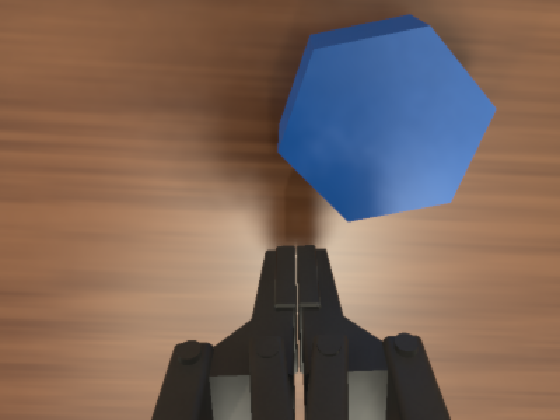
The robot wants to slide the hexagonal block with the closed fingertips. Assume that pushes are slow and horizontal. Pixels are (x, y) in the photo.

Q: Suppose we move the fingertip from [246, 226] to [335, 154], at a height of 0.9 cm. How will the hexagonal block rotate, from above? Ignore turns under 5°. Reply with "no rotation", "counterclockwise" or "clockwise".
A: no rotation
